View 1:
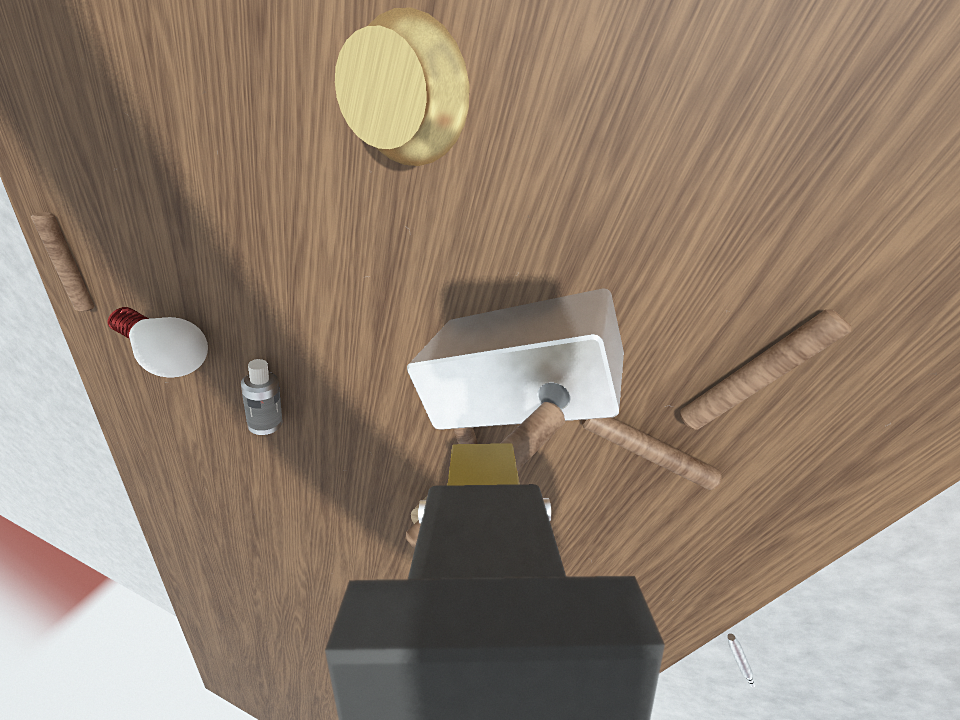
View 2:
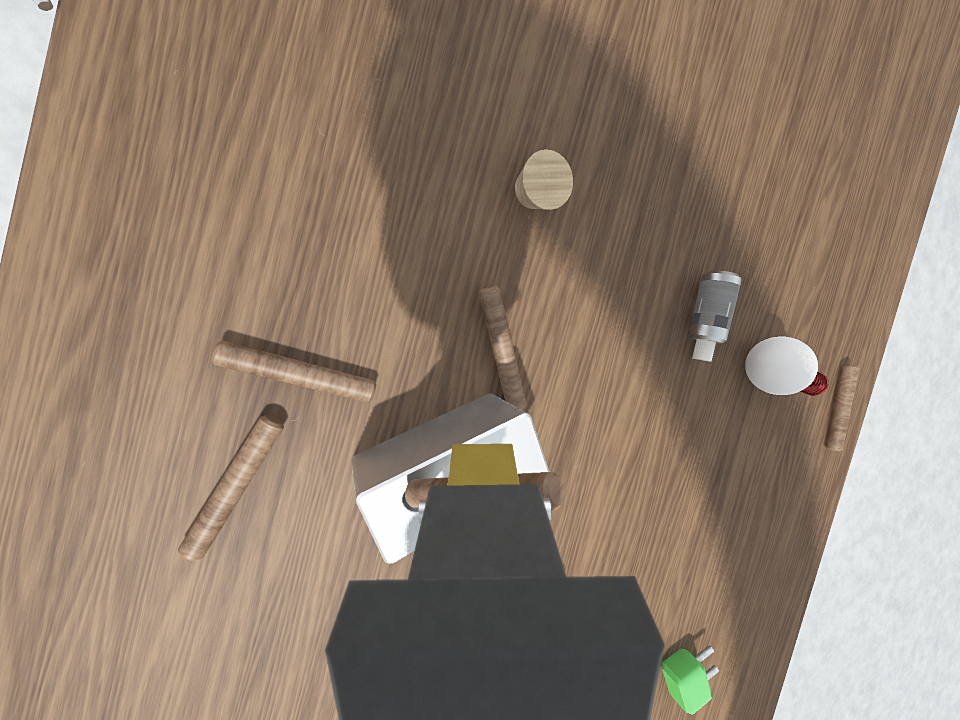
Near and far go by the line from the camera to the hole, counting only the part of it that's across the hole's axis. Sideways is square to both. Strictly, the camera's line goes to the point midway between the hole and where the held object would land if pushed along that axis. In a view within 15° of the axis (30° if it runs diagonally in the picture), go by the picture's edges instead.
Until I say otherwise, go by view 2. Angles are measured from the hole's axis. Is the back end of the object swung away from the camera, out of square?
No
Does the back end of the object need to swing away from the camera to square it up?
Yes
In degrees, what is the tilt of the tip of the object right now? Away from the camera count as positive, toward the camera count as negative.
+8°
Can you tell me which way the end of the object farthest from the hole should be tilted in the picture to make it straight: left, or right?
Left
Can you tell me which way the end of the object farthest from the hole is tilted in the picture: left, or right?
Right
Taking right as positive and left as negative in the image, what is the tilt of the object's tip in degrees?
-34°
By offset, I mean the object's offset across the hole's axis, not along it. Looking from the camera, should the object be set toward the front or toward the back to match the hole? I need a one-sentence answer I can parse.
It should be set toward the back.
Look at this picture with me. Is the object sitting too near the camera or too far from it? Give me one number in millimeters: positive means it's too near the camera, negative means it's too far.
+4 mm
